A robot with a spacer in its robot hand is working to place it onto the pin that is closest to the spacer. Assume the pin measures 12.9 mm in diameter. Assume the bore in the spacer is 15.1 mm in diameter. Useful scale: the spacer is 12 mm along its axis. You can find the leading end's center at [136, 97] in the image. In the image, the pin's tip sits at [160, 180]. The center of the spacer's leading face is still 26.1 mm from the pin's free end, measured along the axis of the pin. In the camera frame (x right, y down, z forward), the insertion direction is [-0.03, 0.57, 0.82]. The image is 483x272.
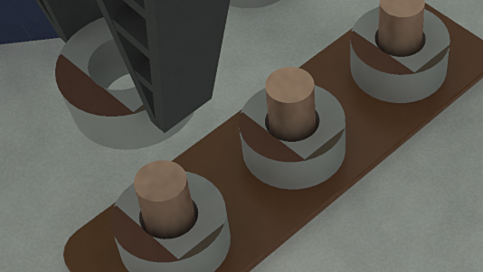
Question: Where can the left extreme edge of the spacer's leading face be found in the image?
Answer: [72, 114]
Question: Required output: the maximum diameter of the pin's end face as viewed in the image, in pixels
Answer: 53 px
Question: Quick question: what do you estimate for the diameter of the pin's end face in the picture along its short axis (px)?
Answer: 41 px
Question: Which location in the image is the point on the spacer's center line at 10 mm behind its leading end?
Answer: [125, 69]
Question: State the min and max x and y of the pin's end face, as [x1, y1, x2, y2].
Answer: [133, 160, 186, 201]
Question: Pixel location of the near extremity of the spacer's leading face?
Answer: [148, 147]
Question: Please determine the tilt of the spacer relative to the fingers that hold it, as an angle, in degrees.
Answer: 0.0°
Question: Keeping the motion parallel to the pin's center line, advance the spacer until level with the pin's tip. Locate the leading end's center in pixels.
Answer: [154, 169]
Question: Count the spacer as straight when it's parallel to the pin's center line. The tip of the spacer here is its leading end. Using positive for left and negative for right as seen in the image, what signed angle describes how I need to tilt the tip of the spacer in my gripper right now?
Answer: 4.7°
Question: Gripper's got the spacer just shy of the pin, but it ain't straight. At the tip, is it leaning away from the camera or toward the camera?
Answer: Away
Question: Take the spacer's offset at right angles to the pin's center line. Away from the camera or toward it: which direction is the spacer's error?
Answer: Away from the camera.
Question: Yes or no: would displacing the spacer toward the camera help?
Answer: Yes
